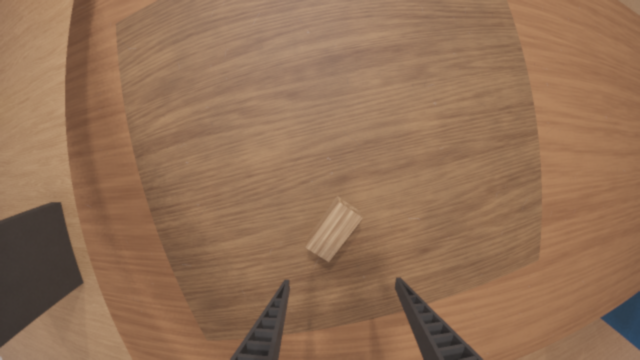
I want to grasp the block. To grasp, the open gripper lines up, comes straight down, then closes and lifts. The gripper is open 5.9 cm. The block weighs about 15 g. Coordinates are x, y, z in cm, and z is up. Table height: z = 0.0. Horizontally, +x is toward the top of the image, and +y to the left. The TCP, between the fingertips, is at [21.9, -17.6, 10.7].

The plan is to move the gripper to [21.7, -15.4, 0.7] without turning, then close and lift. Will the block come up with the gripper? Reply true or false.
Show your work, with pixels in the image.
Open fingertips: [276, 227] and [342, 227]
Their height above the table: 0.7 cm
Way in: a finger hits the block at [343, 236].
Answer: false

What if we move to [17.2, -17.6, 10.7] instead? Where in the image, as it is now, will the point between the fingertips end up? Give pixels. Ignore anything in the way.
[340, 345]

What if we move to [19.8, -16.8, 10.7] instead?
[327, 315]

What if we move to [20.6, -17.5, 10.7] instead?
[339, 303]

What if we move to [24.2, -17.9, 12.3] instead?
[352, 262]
